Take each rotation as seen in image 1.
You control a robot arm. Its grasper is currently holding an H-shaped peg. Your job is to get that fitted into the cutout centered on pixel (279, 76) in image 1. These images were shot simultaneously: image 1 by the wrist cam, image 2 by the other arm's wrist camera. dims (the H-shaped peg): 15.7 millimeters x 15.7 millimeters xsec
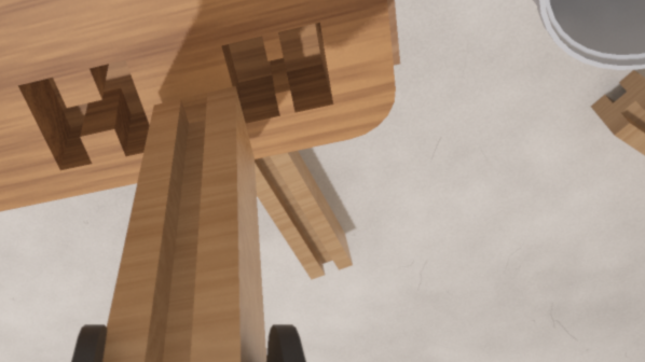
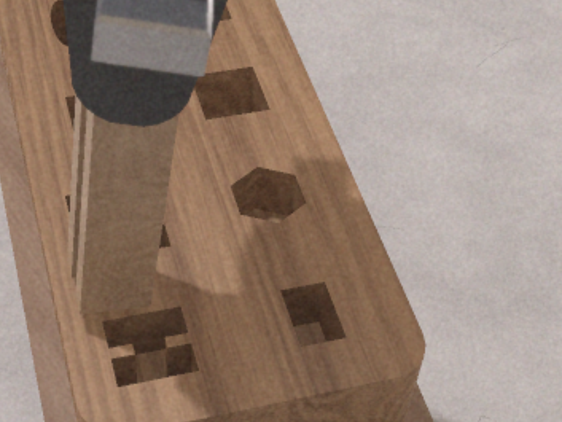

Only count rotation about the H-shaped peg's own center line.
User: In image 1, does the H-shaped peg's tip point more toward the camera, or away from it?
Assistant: away
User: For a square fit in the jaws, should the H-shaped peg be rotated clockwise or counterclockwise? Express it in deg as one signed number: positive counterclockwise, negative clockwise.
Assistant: -15
